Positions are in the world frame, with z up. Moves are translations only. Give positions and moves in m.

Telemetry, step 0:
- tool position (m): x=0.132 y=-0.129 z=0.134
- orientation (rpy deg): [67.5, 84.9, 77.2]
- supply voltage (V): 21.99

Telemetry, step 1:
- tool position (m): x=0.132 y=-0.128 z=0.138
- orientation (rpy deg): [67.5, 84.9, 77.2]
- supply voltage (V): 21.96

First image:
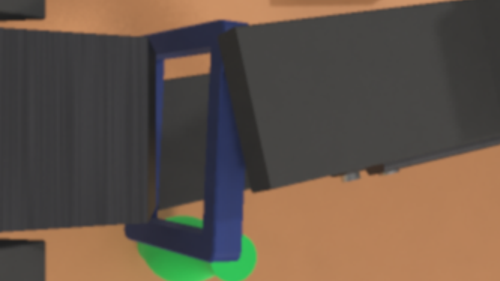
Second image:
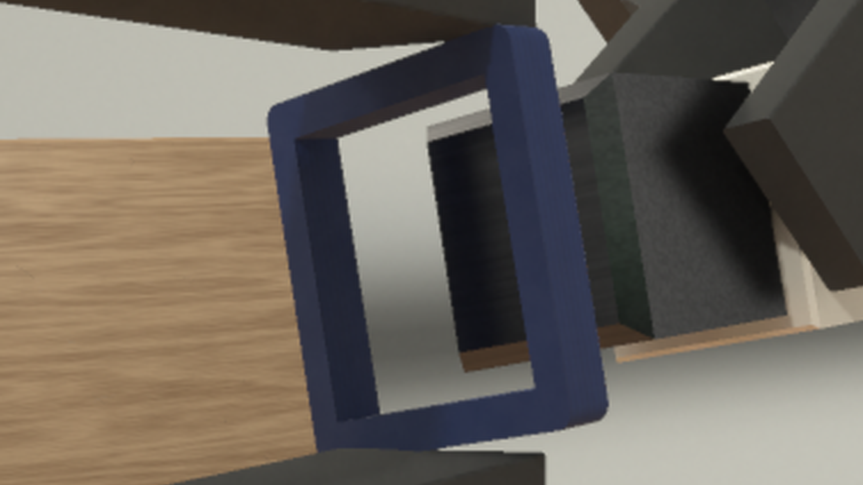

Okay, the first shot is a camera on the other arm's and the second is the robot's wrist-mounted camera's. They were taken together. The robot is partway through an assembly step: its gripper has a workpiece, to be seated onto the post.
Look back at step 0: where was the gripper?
x=0.132 y=-0.129 z=0.134
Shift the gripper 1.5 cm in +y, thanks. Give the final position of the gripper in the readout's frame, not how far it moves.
x=0.132 y=-0.113 z=0.138
